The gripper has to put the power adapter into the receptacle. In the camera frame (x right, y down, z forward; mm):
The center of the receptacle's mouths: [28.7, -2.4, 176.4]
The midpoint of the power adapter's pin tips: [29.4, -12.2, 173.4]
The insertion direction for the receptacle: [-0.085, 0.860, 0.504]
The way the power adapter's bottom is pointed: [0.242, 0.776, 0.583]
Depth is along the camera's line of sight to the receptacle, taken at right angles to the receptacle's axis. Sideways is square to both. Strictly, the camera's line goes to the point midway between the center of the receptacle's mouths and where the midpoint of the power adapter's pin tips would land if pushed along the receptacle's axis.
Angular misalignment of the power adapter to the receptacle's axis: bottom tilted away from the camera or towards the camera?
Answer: Away

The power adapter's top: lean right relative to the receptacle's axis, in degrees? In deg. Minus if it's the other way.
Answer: -17

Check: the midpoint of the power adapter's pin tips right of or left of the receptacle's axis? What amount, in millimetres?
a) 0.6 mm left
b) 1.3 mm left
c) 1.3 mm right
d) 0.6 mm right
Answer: a

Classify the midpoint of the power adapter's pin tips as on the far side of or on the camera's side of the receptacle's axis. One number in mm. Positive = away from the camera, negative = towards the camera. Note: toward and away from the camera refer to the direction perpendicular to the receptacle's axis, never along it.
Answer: +2.3
